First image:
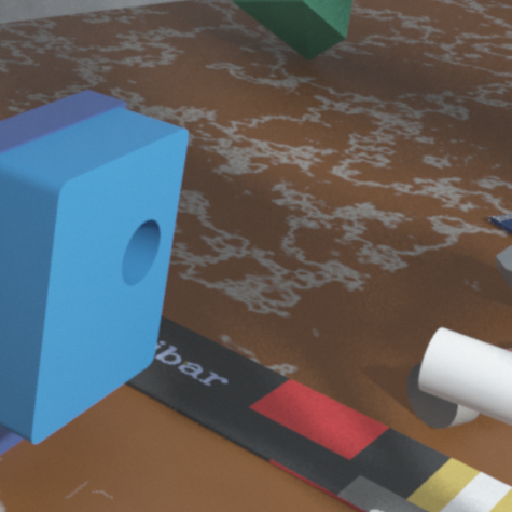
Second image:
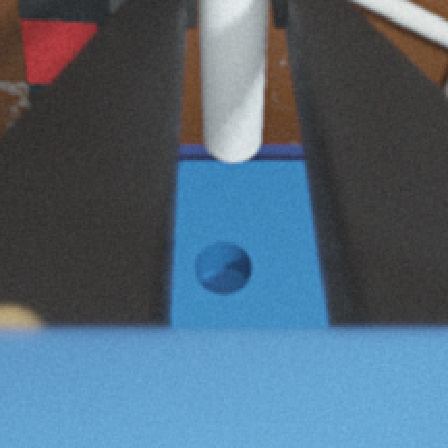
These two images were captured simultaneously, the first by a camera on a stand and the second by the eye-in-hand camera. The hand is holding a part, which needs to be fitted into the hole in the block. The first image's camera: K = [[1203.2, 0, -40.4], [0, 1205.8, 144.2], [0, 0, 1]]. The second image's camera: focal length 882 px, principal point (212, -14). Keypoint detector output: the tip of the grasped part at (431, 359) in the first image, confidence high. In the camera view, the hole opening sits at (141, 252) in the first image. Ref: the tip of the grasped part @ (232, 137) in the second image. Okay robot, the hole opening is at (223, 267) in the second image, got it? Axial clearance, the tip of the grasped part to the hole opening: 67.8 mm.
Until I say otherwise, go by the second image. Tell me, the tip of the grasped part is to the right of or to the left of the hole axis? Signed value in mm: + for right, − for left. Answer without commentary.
2
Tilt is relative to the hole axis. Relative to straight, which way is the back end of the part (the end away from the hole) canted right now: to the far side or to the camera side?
Camera side
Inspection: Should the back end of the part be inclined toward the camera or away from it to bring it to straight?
The back end should be inclined 1.5° away from the camera.
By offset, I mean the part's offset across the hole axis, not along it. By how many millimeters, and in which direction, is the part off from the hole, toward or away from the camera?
3 mm toward the camera
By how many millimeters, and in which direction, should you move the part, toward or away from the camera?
3 mm away from the camera
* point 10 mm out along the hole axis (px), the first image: (178, 267)
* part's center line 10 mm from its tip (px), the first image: (483, 378)
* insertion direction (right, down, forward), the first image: [-0.76, -0.29, 0.58]
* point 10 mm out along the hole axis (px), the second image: (223, 250)
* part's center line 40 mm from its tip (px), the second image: (233, 21)
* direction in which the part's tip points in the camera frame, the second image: [0.01, 0.69, 0.73]
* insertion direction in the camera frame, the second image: [0.00, 0.71, 0.71]
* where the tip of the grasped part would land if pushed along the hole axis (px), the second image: (228, 277)
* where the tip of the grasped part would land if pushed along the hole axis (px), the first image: (139, 242)
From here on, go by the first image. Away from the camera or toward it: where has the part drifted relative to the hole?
Toward it
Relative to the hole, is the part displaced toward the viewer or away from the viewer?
Toward the viewer
